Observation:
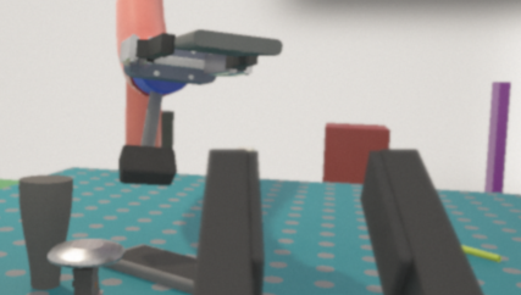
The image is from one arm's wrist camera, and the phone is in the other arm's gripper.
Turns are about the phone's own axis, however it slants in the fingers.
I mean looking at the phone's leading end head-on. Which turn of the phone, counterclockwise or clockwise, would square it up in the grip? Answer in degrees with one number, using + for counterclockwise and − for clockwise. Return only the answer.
0
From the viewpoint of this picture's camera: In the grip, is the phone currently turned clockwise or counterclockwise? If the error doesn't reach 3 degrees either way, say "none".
none
